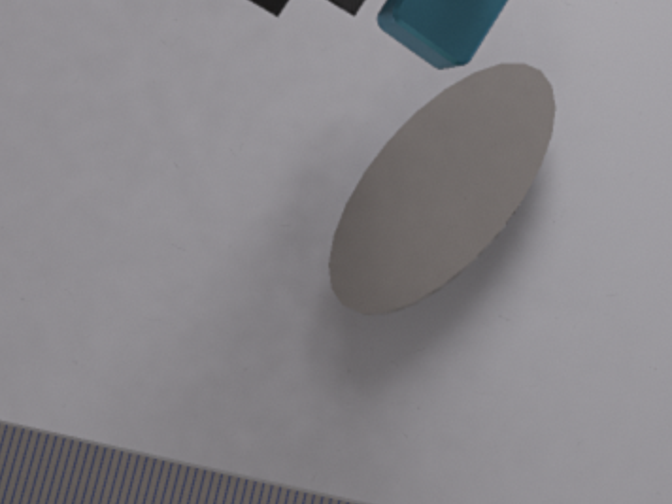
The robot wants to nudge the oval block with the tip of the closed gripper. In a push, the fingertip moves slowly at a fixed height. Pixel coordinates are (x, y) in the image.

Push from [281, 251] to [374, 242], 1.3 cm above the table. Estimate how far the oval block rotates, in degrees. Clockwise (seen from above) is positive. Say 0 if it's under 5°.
-12
